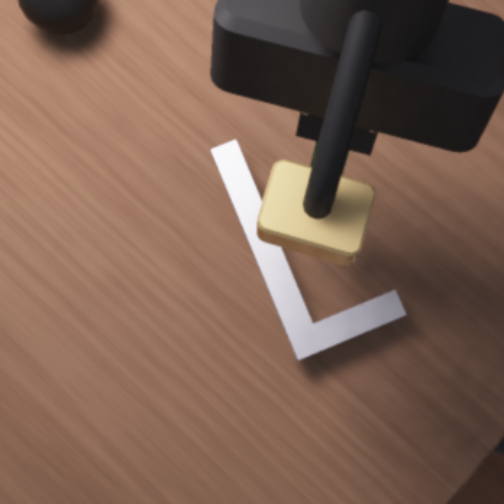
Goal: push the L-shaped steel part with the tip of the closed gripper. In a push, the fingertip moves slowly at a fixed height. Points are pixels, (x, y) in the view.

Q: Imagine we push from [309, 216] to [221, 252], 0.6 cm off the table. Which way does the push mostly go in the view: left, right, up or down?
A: left

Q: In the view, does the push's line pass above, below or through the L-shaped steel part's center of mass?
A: Above it

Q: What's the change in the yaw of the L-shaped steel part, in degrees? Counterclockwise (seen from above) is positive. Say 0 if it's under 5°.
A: 33
